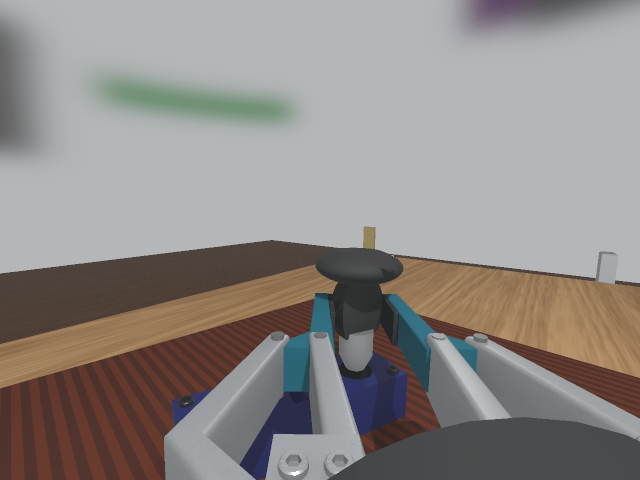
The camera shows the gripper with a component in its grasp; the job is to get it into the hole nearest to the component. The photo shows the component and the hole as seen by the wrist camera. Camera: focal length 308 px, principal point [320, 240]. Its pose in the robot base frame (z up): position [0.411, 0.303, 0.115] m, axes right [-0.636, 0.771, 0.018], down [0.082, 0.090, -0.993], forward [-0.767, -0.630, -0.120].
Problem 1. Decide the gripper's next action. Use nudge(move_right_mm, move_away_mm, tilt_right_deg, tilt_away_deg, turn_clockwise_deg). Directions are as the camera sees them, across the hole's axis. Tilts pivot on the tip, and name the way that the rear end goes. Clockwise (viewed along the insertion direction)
nudge(0.2, 0.0, 0, 0, 0)

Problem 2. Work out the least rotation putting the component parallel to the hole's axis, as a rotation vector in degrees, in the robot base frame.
[0, 0, 0]

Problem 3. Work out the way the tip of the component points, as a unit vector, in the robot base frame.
[0.01, 0.00, -1.00]

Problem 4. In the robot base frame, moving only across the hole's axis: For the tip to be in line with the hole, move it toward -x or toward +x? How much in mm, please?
-x, 0.1 mm

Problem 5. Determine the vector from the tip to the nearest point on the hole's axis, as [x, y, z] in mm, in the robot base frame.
[-0.1, 0.1, 0.0]
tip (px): [355, 366]
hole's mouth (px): [355, 369]
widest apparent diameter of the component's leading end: 20 px
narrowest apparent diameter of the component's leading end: 10 px
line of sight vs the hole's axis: 61°
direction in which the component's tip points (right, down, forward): [-0.02, 0.99, 0.11]
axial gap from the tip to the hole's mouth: 2.1 mm
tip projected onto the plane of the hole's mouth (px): [354, 369]
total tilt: 0°
